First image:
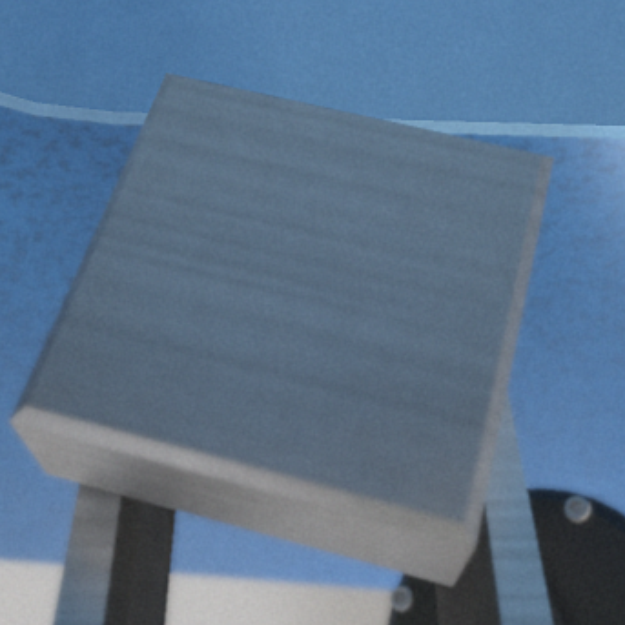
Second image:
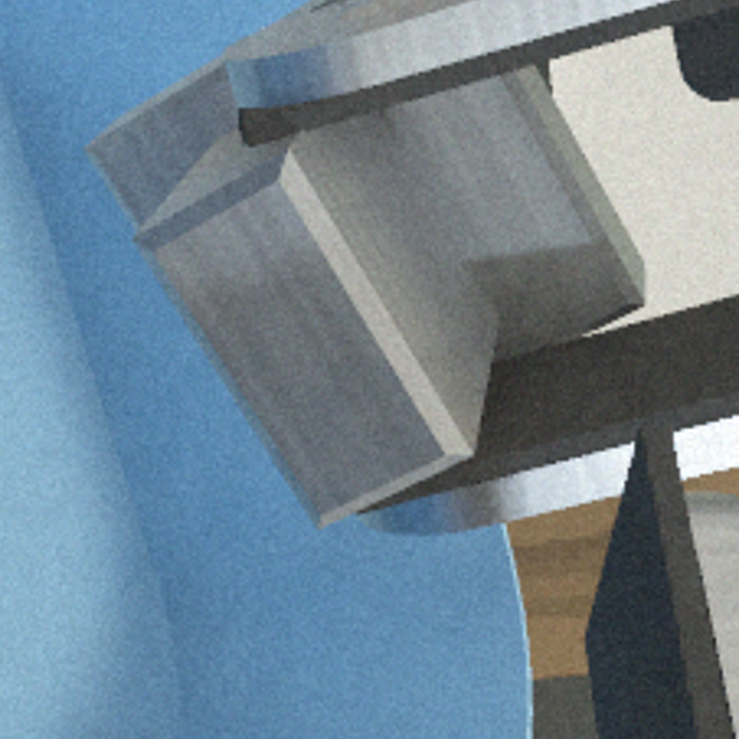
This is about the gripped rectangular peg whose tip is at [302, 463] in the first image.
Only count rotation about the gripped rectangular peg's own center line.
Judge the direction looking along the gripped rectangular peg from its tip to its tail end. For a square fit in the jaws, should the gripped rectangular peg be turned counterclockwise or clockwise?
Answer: clockwise
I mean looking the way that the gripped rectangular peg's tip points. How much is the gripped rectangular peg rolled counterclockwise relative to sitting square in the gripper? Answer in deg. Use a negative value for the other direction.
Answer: -15.7
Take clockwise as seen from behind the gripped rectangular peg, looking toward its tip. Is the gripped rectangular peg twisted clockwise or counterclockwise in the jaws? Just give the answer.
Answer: clockwise
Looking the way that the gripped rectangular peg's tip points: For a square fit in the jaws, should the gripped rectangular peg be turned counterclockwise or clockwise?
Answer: counterclockwise
